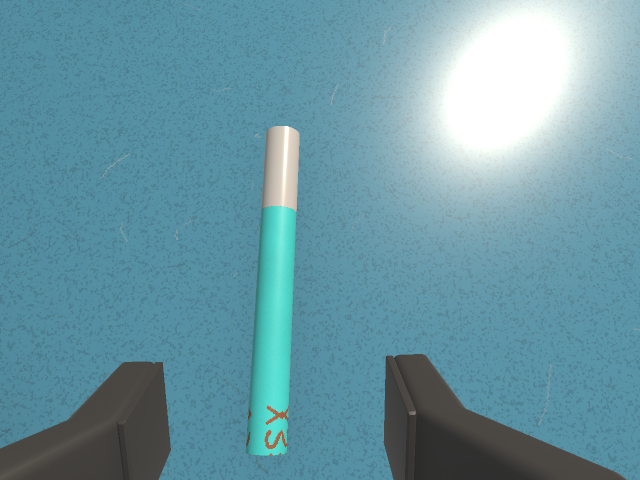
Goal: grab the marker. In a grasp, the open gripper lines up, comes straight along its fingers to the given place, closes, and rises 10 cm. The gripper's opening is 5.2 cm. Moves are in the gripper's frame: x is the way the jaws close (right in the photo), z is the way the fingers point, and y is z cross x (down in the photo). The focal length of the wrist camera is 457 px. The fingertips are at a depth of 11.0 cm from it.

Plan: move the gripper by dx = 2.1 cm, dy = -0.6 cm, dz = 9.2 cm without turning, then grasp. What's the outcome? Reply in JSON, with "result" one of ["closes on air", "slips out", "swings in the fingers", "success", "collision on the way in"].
{"result": "collision on the way in"}

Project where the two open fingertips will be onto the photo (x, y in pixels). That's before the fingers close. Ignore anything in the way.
(276, 269) and (395, 267)

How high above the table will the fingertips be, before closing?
1.0 cm
